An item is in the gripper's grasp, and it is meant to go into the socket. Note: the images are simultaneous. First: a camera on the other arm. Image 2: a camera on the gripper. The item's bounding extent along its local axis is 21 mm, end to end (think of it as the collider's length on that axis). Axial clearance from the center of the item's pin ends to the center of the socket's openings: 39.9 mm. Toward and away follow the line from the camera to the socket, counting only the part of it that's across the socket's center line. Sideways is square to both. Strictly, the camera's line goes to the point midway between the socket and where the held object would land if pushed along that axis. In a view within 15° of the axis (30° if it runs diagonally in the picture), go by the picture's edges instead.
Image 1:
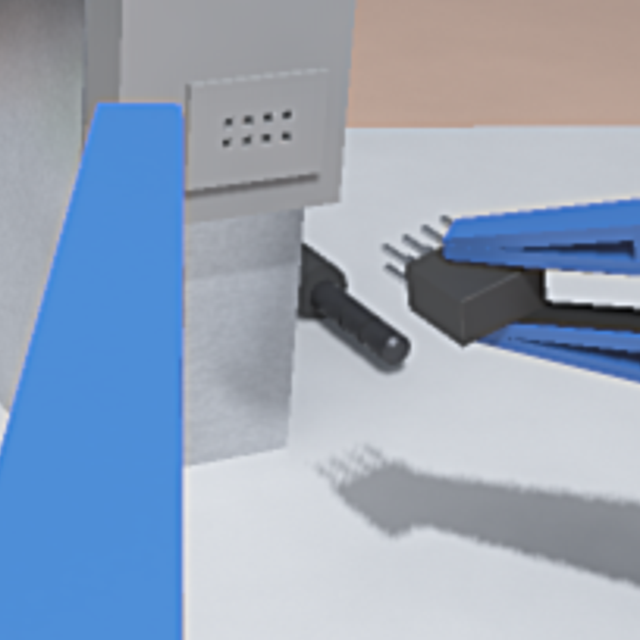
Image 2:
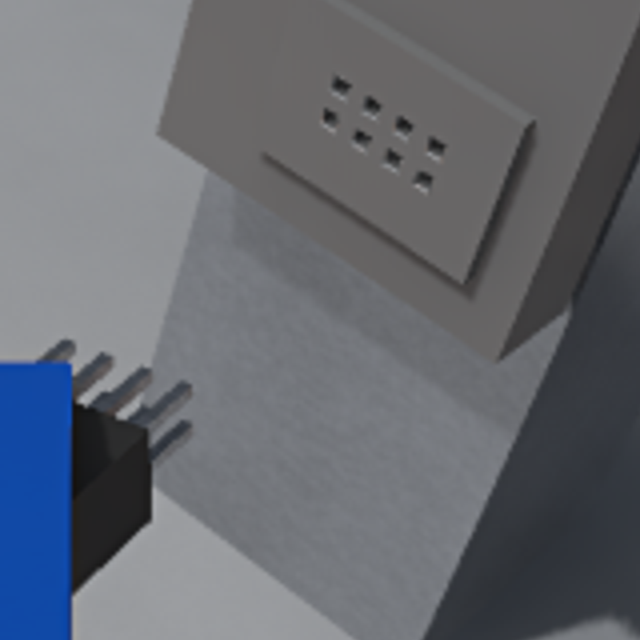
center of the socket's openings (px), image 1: [257, 130]
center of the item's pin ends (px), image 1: [414, 243]
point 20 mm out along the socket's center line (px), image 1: [318, 173]
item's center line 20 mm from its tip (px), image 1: [501, 301]
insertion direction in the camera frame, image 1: [-0.43, -0.39, 0.81]
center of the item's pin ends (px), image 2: [128, 386]
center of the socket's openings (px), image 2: [381, 134]
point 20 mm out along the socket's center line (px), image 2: [245, 211]
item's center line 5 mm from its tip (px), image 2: [89, 420]
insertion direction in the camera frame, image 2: [0.65, -0.45, 0.61]
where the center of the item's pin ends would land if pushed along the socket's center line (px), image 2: [417, 206]
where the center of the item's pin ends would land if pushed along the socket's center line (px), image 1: [286, 152]

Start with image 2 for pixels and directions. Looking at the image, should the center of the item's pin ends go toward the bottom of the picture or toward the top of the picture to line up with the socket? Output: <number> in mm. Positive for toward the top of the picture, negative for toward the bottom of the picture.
7.0

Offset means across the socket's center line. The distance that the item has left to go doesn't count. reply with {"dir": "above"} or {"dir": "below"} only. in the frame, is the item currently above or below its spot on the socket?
{"dir": "below"}

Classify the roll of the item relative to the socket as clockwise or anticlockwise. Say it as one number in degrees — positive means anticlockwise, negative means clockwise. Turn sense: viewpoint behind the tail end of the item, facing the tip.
15

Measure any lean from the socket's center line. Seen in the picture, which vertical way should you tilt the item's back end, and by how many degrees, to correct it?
Up, 7°
